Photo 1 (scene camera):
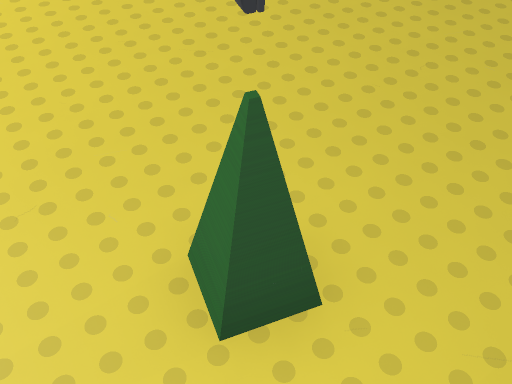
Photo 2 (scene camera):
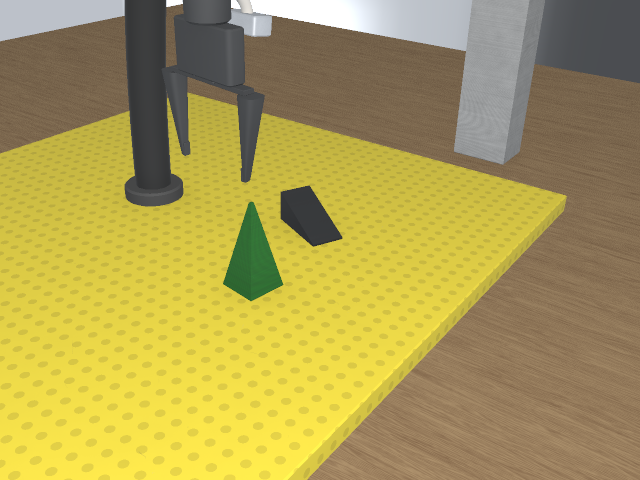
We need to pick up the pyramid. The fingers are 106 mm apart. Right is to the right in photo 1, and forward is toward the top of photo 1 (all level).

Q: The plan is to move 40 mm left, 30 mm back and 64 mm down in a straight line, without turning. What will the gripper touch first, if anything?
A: Nothing
